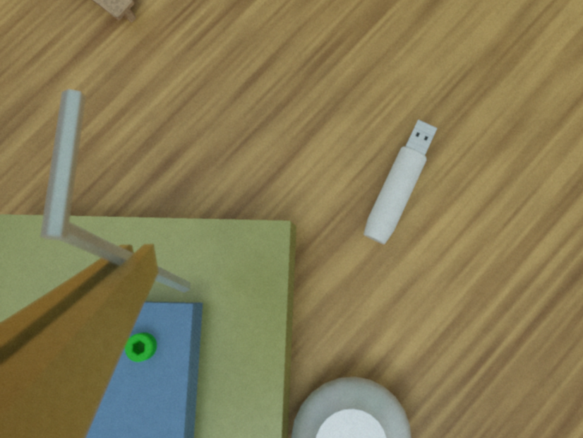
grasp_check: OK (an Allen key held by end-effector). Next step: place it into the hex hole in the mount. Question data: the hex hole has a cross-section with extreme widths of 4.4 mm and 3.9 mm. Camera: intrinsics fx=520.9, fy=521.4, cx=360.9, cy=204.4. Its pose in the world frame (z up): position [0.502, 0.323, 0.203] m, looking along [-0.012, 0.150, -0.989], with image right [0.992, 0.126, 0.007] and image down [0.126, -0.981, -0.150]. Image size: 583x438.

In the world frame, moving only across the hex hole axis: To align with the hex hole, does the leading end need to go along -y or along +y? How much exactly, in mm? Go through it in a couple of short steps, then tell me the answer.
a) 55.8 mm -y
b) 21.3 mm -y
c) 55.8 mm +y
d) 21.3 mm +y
Move toward the bottom of the picture ≈ 16.3 mm, along [0.29, -0.96, 0.00]
Move to the far side ≈ 19.4 mm, along [-0.96, -0.29, 0.00]
y: 16.3 × -0.96 + 19.4 × -0.29 = -21.3 mm
Answer: b

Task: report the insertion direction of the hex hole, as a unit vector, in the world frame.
[0.00, 0.00, -1.00]

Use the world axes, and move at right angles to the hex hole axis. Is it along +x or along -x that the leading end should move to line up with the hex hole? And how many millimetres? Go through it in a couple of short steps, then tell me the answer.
Move toward the bottom of the picture ≈ 16.3 mm, along [0.29, -0.96, 0.00]
Move to the far side ≈ 19.4 mm, along [-0.96, -0.29, 0.00]
x: 16.3 × 0.29 + 19.4 × -0.96 = -13.9 mm
Answer: -x, 13.9 mm

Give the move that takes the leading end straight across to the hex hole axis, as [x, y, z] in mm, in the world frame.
[-13.9, -21.2, 0.0]

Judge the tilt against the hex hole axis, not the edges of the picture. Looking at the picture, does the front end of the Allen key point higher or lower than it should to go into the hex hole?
lower

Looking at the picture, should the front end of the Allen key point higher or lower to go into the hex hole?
higher

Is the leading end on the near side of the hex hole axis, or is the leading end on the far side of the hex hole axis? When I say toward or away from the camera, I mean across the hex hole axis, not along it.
Near side

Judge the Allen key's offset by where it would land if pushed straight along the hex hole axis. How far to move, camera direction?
19.4 mm away from the camera.

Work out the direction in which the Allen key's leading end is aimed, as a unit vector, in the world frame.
[0.01, -0.14, -0.99]

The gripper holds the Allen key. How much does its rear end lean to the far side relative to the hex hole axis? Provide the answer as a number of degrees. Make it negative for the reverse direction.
-2

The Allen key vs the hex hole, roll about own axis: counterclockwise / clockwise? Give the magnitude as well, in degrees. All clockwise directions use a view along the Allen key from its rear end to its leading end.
Counterclockwise, 3 deg
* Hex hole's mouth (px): (138, 347)
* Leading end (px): (185, 286)
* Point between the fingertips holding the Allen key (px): (141, 256)
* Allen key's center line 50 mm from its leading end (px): (113, 253)
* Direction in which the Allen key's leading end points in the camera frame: [-0.02, 0.29, 0.96]

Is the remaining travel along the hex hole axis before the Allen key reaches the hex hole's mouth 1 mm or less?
No
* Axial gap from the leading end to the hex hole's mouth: 8.0 mm
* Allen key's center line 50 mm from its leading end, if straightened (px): (107, 287)
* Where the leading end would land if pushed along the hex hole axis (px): (193, 286)
